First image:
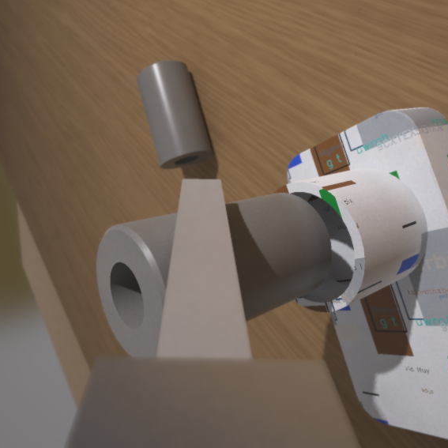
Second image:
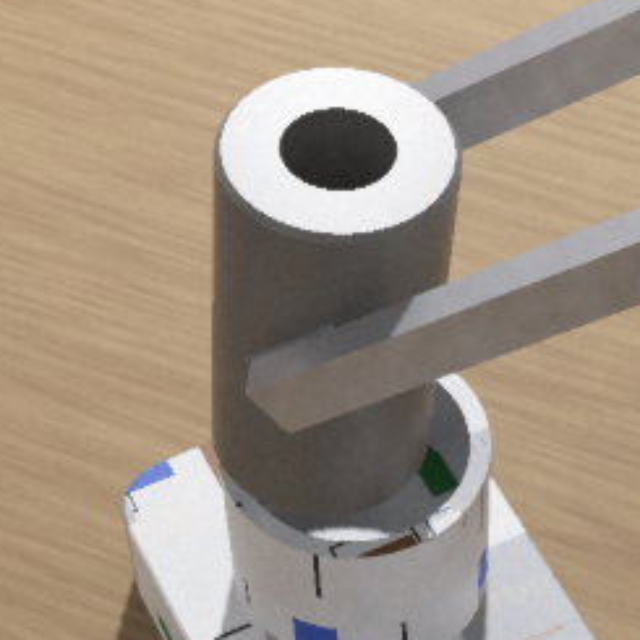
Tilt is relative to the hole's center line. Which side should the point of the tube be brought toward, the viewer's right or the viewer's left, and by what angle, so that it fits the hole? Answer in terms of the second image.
The viewer's right, 5°

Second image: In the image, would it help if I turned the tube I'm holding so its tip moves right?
Yes

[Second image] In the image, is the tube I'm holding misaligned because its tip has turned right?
No

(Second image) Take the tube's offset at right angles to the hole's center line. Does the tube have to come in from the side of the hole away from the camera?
Yes

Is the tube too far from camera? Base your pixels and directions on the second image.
Yes

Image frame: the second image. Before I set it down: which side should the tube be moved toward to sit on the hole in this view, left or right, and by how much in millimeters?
Right, 5 millimeters

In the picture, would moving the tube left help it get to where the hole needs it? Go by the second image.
No

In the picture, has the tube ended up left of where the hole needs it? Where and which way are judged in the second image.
Yes

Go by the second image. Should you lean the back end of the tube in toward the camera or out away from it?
toward

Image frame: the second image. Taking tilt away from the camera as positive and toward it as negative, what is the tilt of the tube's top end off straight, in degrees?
+2°

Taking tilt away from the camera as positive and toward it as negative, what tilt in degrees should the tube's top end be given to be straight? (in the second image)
-2°
